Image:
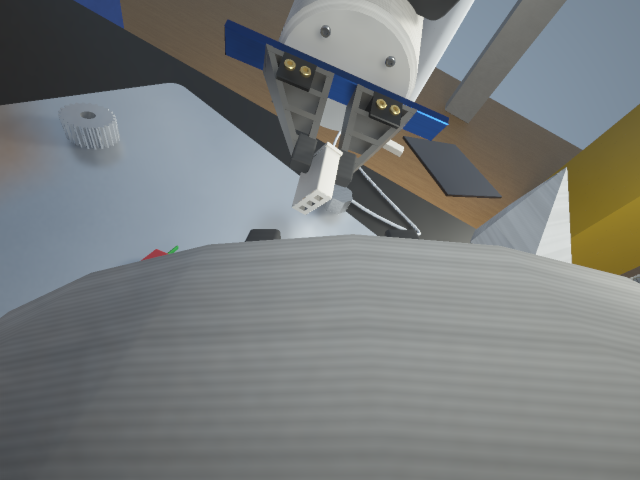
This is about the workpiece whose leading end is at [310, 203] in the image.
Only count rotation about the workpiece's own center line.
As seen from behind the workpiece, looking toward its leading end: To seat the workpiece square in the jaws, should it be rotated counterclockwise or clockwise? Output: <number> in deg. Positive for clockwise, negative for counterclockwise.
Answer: 19
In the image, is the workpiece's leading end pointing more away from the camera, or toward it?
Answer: toward
